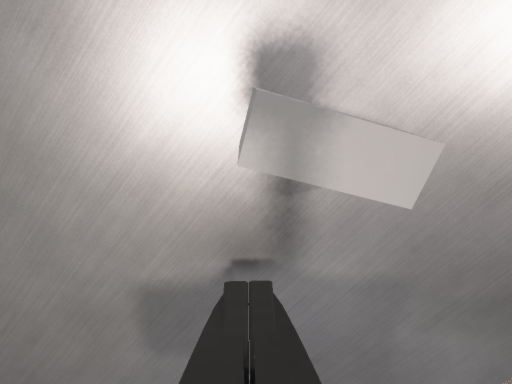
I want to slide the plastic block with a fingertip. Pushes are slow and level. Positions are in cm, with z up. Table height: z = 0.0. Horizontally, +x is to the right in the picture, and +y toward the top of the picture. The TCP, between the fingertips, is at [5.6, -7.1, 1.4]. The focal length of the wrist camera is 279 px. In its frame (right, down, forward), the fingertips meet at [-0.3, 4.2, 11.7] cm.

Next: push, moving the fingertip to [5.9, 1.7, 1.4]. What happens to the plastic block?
It slides, and turns clockwise by about 55° (seen from above).

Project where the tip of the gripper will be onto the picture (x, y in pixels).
[257, 59]

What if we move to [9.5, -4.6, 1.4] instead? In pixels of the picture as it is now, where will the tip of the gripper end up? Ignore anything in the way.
[346, 238]
